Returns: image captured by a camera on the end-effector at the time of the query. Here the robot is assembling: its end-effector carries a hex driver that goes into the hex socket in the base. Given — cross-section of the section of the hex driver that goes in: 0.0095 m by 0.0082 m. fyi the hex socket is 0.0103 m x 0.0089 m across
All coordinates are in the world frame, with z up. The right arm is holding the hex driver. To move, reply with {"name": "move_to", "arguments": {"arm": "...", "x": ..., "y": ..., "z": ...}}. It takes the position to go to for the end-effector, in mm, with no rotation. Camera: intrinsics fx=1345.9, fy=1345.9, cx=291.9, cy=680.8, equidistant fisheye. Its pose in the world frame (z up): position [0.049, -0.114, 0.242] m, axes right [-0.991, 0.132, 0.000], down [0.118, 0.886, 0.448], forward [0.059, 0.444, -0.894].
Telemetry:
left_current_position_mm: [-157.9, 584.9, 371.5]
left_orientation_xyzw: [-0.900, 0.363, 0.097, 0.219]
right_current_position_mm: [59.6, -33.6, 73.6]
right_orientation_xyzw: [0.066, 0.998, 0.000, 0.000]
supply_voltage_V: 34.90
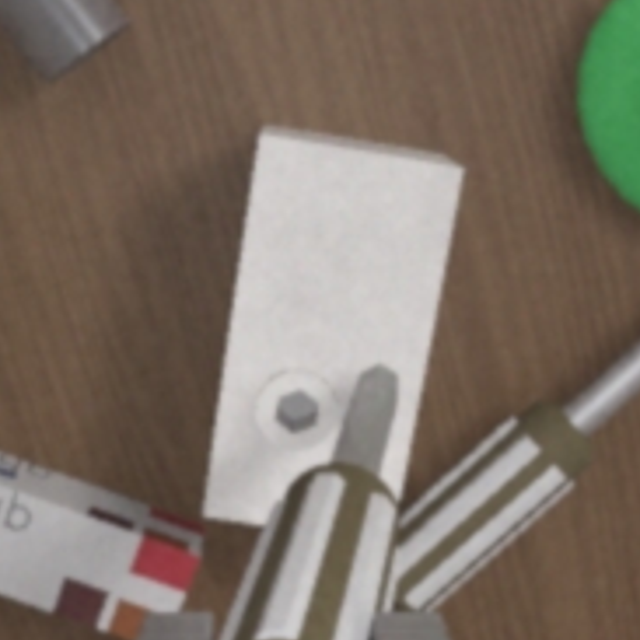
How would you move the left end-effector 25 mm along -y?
{"name": "move_to", "arguments": {"arm": "left", "x": -157.9, "y": 559.9, "z": 371.5}}

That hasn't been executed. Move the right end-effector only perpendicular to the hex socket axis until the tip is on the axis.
{"name": "move_to", "arguments": {"arm": "right", "x": 77.7, "y": -28.5, "z": 73.6}}
